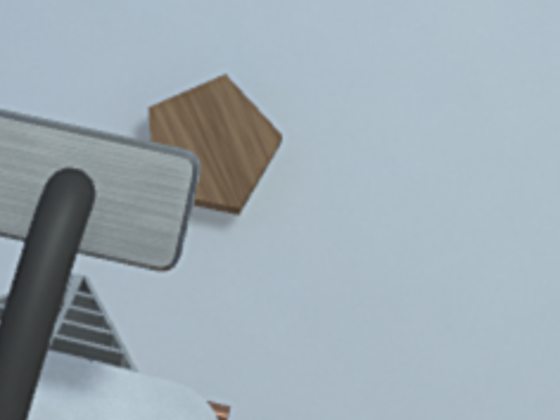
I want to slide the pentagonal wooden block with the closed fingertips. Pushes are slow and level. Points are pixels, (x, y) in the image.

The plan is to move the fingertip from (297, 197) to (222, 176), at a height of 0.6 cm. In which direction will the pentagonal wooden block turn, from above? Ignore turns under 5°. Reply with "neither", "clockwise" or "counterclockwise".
clockwise
